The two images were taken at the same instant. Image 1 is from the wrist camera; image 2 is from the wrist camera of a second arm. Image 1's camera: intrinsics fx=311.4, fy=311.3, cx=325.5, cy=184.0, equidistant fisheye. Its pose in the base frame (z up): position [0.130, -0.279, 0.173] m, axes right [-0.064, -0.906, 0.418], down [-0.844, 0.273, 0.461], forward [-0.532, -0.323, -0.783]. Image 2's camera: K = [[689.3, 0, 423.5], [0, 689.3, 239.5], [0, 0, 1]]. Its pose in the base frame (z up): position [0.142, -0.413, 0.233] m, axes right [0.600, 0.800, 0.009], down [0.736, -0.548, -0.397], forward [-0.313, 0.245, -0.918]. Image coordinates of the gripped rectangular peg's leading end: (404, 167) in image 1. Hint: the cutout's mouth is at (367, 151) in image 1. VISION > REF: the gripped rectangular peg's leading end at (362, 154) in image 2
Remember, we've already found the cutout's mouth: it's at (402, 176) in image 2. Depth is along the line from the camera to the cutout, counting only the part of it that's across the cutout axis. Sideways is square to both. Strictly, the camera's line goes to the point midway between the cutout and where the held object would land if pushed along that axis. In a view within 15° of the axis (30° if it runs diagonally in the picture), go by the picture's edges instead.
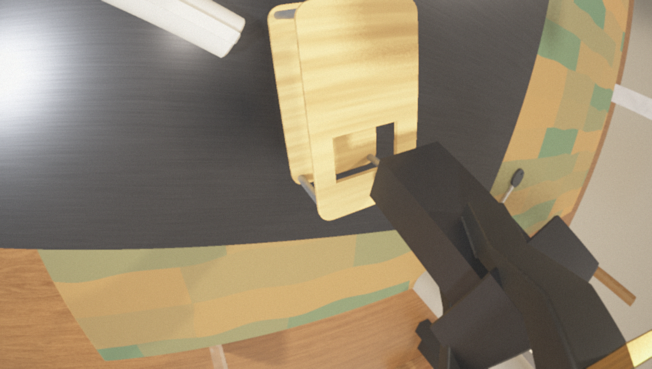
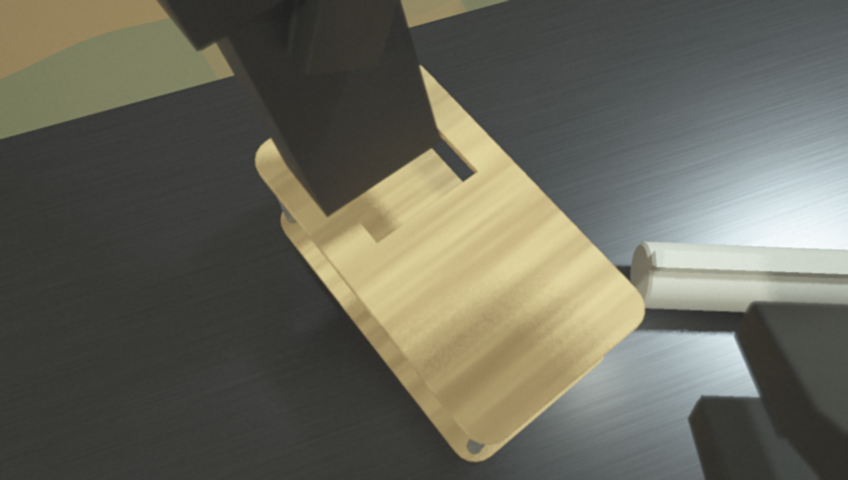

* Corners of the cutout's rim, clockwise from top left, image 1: (332, 137), (397, 120), (396, 163), (336, 183)
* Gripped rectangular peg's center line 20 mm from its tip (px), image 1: (429, 195)
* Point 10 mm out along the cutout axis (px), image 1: (377, 159)
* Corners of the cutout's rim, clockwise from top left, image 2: (325, 181), (425, 114), (478, 171), (377, 243)
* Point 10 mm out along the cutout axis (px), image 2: (401, 159)
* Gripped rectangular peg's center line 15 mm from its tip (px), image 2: (346, 116)
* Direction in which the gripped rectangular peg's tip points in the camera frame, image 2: [0.22, 0.57, 0.80]
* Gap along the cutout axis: 19 mm
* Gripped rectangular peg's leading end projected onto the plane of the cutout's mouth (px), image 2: (367, 185)
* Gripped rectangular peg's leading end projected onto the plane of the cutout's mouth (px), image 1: (383, 153)

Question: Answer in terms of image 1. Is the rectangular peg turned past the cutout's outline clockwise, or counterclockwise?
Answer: clockwise

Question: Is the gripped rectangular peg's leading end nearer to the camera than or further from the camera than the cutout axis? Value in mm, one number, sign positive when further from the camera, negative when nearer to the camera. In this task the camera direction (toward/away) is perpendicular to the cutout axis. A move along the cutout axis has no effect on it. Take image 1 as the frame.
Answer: +10

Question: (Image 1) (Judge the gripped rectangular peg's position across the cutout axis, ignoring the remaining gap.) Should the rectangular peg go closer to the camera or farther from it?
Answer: Closer

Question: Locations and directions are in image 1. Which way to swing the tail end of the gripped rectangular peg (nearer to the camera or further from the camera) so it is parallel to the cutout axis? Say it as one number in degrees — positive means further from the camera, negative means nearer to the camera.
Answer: -14

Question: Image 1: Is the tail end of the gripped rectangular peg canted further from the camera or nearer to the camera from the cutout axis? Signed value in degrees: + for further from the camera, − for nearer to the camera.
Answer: +14

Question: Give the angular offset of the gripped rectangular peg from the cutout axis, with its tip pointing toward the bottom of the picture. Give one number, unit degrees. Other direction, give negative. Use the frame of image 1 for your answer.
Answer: -10

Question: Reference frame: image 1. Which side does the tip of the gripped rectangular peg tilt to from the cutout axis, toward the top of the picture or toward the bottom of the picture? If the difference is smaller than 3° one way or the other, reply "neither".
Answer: Up

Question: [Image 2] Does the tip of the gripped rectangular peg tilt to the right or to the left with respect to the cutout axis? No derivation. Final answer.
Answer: Right
